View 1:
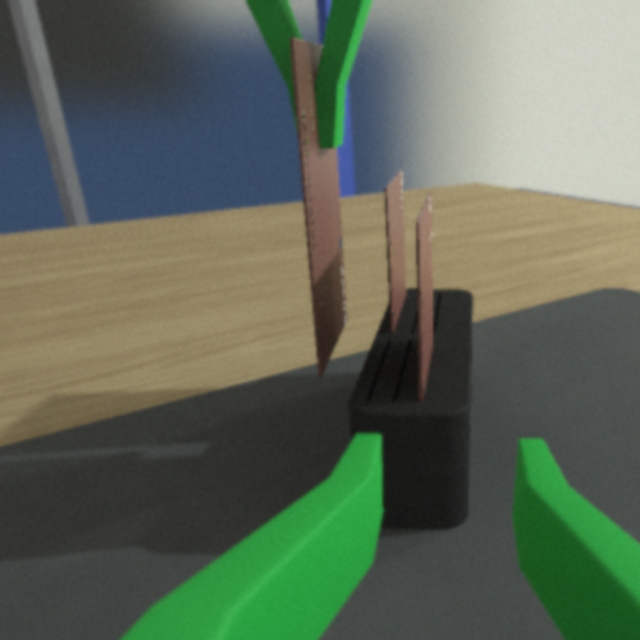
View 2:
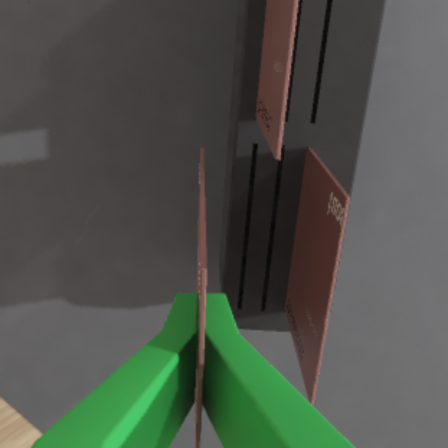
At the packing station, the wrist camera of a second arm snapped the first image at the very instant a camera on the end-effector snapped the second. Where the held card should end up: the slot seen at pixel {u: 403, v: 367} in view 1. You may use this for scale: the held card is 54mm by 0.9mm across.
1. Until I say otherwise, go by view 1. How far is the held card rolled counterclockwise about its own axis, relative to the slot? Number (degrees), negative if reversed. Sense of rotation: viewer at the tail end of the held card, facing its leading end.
2

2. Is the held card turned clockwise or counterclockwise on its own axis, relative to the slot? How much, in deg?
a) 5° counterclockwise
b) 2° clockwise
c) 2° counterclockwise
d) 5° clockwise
c

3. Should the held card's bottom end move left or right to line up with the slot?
Right

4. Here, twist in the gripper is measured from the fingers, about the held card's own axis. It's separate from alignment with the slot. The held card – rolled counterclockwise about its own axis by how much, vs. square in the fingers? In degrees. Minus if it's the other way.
0

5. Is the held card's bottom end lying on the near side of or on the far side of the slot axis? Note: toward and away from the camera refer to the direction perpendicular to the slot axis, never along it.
Far side

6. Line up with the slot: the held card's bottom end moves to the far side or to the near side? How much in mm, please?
3.3 mm to the near side
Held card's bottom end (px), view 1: (334, 346)
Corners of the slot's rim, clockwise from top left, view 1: (408, 340), (412, 340), (397, 400), (392, 400)
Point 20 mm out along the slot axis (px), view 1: (401, 308)
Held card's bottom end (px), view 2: (199, 238)
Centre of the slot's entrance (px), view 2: (272, 233)
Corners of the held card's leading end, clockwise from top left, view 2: (200, 152), (203, 152), (198, 313), (195, 313)
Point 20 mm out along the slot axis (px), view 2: (279, 257)
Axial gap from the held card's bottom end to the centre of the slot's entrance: 7.1 mm
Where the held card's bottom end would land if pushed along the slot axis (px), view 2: (199, 230)
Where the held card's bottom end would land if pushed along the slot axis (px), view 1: (336, 366)
